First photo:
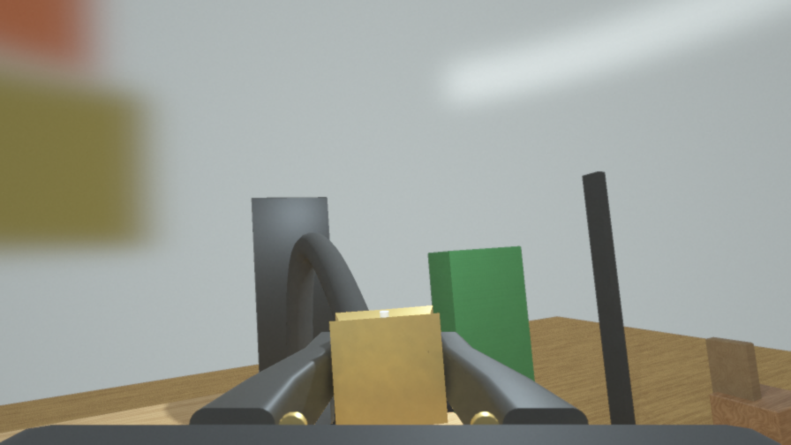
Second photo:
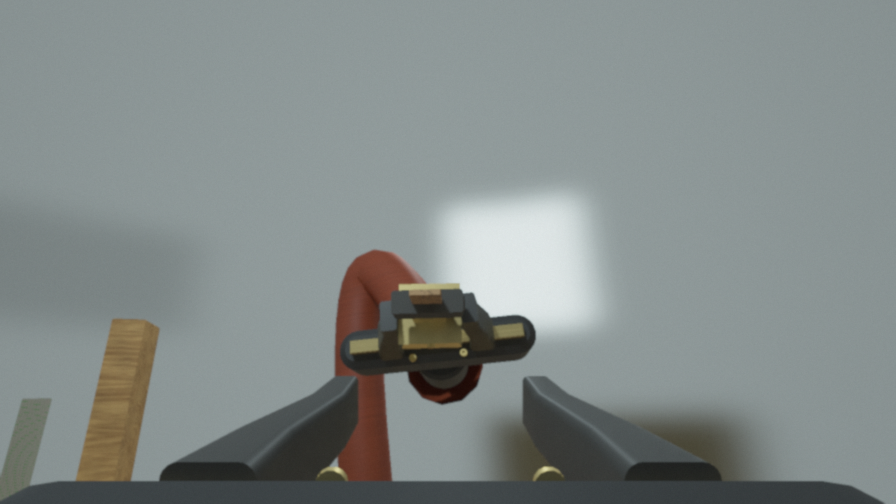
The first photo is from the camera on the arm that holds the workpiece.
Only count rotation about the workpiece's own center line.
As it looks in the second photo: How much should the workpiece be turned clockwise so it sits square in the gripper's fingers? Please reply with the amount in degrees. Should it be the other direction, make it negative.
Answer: -4
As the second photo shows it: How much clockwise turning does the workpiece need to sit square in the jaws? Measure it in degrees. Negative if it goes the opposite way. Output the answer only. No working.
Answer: -4
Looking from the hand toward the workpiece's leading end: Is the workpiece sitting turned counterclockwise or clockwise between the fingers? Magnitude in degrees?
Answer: 4 degrees counterclockwise
